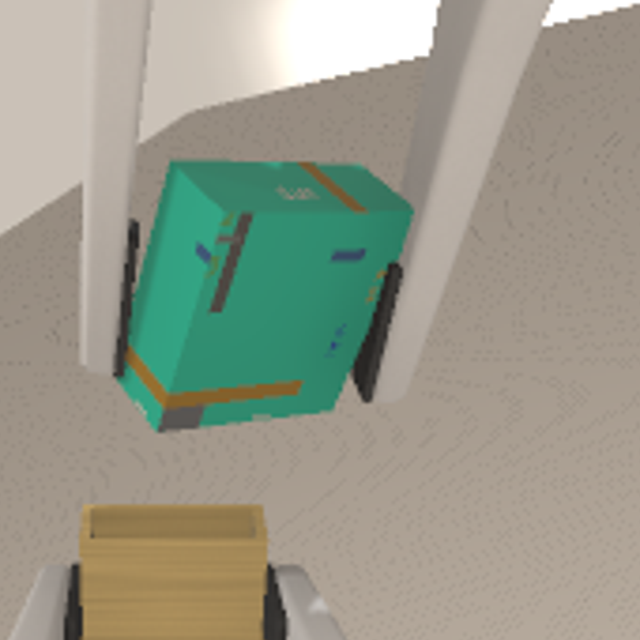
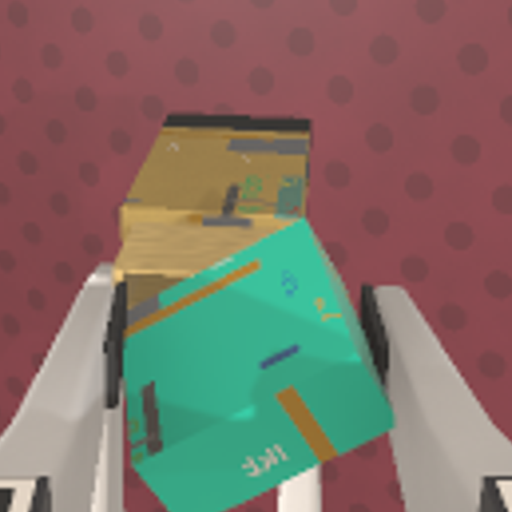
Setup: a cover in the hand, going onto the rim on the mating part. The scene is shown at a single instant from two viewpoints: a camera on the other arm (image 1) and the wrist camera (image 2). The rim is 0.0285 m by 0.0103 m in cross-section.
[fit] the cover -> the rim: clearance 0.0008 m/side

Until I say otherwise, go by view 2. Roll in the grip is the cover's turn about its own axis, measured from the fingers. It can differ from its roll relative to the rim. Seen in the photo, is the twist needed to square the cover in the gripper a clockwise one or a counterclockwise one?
It's a clockwise twist.
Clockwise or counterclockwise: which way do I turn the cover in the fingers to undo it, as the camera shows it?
clockwise
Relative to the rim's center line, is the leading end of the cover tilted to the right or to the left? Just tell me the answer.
Left
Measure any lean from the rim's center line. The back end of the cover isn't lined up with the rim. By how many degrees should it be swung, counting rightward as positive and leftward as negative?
-15°
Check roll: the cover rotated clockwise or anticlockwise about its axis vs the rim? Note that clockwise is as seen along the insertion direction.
Anticlockwise
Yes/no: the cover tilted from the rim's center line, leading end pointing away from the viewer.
No
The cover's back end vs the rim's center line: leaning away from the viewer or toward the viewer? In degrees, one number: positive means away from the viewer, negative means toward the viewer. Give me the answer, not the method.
5
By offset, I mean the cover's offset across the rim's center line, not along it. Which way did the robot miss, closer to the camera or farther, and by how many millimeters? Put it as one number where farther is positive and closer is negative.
-10.7 mm
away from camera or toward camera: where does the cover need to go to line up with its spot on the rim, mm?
away from camera, 10.7 mm
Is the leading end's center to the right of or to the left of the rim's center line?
Right
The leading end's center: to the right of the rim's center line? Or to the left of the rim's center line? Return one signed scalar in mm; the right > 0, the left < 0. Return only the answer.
5.7
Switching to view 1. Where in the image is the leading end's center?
[224, 395]
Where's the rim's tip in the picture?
[173, 522]
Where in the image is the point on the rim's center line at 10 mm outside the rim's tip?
[174, 465]
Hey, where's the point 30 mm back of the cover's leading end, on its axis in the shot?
[287, 215]
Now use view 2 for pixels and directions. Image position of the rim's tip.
[194, 300]
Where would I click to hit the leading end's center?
[231, 297]
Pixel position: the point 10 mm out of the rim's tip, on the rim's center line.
[186, 326]
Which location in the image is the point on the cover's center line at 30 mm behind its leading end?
[262, 424]
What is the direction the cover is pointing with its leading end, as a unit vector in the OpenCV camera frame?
[-0.15, -0.52, 0.84]
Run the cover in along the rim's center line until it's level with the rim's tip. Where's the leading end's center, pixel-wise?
[241, 253]
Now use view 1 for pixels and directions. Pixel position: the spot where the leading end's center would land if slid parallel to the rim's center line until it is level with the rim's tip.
[220, 492]
